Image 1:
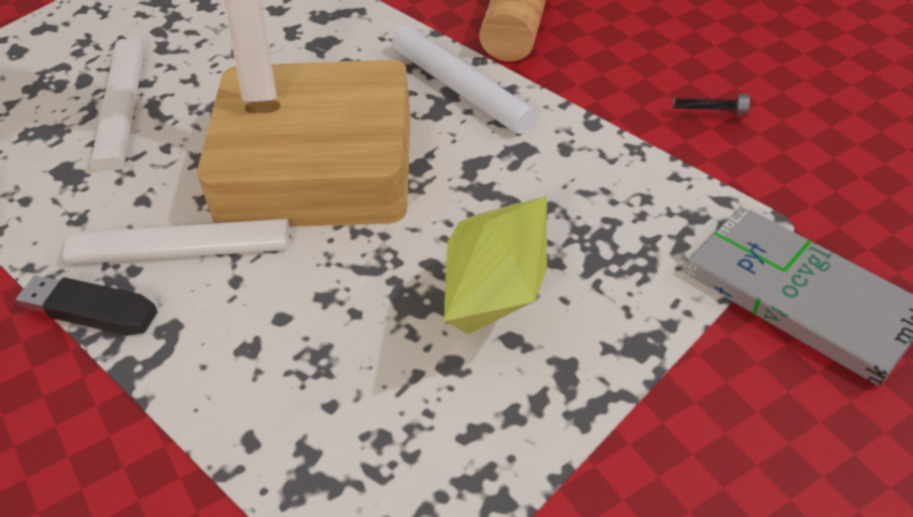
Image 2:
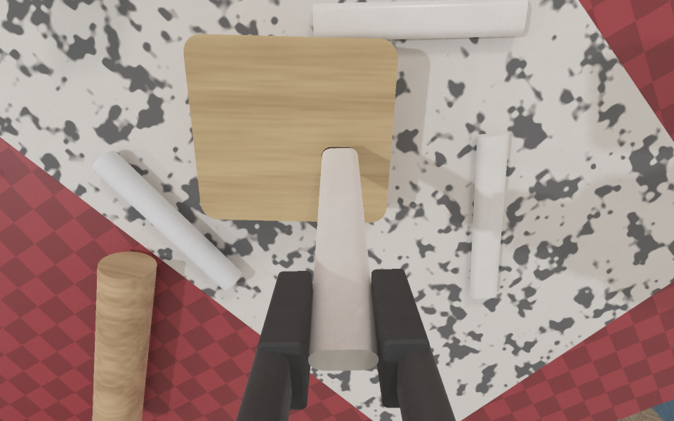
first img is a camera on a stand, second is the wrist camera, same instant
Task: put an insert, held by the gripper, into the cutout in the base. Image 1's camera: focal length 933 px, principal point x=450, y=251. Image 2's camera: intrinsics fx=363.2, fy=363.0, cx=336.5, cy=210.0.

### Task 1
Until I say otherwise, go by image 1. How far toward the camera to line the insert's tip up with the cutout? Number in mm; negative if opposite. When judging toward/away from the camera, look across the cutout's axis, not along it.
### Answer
-1
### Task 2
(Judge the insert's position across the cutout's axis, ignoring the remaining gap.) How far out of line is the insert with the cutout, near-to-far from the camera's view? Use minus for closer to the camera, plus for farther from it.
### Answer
-1 mm
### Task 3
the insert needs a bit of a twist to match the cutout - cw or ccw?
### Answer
cw
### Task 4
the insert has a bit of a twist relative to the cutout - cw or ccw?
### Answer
ccw
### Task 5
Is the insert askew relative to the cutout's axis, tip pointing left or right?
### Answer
Left
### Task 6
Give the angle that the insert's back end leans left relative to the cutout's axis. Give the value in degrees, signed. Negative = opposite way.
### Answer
-4
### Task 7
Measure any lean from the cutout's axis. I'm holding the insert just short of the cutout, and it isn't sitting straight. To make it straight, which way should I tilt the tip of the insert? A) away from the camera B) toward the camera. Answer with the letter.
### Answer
A
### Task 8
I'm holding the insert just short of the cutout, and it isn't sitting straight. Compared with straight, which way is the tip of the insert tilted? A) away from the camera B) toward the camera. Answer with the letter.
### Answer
B
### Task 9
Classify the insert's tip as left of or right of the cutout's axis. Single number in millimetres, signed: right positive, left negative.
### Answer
0
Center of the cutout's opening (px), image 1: x=262, y=106
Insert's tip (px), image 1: x=259, y=97
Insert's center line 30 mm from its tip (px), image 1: x=246, y=22
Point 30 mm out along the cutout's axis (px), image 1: x=247, y=43
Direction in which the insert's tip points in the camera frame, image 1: [0.05, 0.84, 0.54]
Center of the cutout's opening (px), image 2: x=339, y=157
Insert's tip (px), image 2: x=339, y=156
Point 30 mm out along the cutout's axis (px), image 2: x=340, y=177
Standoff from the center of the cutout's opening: 6 mm
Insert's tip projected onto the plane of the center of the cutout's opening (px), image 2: x=339, y=153
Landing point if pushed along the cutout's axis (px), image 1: x=262, y=109
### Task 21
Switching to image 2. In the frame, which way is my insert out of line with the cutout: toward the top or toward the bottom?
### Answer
top
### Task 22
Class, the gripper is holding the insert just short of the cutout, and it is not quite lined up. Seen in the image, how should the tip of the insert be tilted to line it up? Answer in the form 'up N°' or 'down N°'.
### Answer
down 15°
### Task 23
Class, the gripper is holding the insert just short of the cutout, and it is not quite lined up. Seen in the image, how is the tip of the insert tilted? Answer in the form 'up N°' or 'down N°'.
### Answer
up 15°
